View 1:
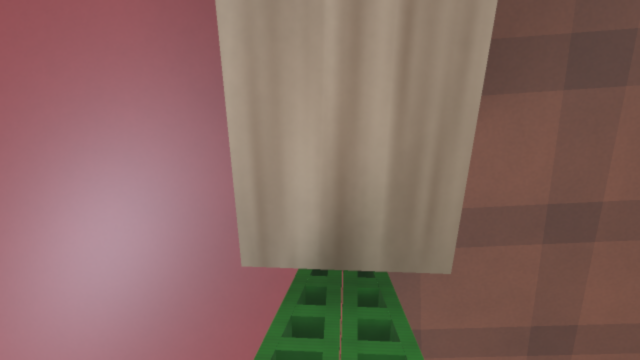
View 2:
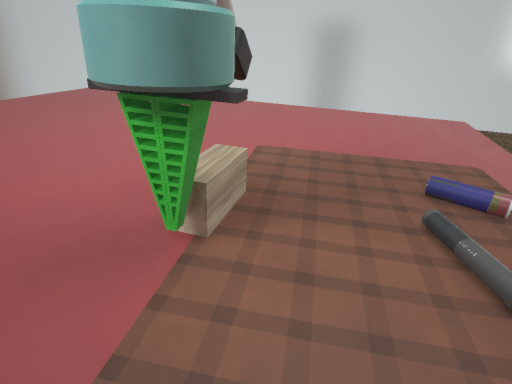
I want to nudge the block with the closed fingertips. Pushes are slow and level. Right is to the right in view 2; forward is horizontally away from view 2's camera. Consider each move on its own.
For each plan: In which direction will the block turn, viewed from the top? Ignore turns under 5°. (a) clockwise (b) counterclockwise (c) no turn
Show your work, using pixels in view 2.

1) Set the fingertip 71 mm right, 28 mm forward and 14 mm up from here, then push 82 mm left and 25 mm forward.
Center of mass: (212, 184)
Path: (276, 195) to (175, 178)
Looking along the push, its line passes 14 mm left of the center of mass.
Pushing on the left turns it clockwise.
Answer: a

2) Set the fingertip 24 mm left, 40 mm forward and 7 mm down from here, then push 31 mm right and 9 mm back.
Center of mass: (212, 184)
Path: (157, 207) to (192, 214)
Looking along the push, its line passes 31 mm right of the center of mass.
Pushing on the right turns it counterclockwise.
Answer: b
